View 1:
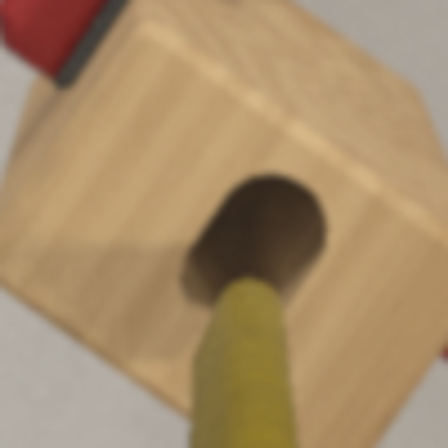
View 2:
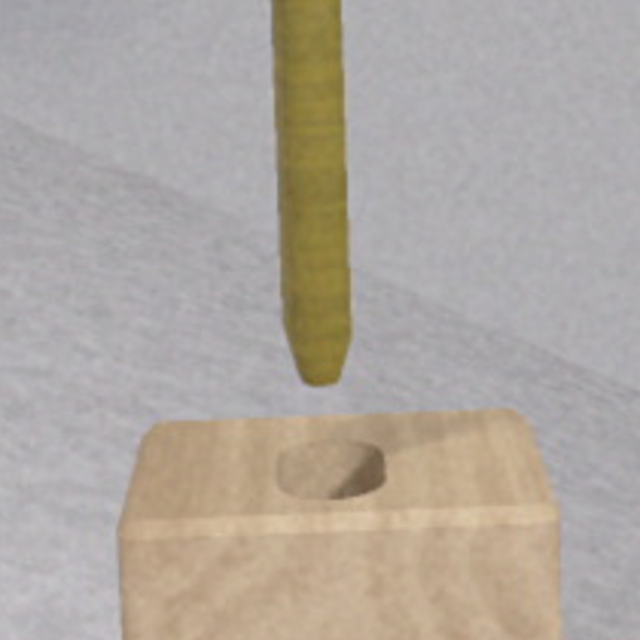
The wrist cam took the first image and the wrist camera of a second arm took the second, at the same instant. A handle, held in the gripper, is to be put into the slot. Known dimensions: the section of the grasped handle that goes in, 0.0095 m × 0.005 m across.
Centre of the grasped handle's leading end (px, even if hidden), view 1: (235, 326)
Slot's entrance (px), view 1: (254, 254)
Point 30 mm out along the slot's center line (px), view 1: (264, 376)
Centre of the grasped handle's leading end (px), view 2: (317, 375)
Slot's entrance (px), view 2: (330, 468)
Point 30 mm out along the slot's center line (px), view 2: (318, 106)
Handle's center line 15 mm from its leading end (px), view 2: (312, 199)
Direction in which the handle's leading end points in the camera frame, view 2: [0.03, 0.99, 0.12]
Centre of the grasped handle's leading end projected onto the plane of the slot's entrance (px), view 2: (320, 451)
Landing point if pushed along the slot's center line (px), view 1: (234, 301)
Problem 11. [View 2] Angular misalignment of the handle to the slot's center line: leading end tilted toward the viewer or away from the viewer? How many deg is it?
0 degrees
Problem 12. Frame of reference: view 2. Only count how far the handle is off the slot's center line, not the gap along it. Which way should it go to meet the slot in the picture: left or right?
Right
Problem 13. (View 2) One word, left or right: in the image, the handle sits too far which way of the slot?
left
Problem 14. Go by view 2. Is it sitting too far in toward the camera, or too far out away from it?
Too far out away from it
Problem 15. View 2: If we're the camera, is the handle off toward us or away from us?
away from us
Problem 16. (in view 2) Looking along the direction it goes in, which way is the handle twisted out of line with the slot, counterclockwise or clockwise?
It's twisted 10° counterclockwise out of line.
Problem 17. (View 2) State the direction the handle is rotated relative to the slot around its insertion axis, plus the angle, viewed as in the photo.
counterclockwise, 10°
